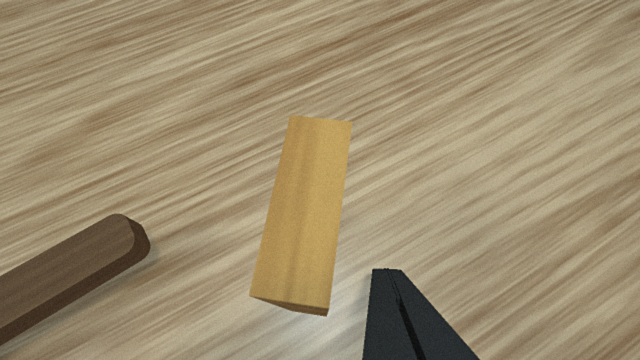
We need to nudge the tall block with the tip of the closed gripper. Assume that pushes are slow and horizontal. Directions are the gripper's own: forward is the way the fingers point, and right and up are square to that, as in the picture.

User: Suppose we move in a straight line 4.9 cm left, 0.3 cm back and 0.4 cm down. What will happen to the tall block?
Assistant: It slides, and turns clockwise by about 55° (seen from above).
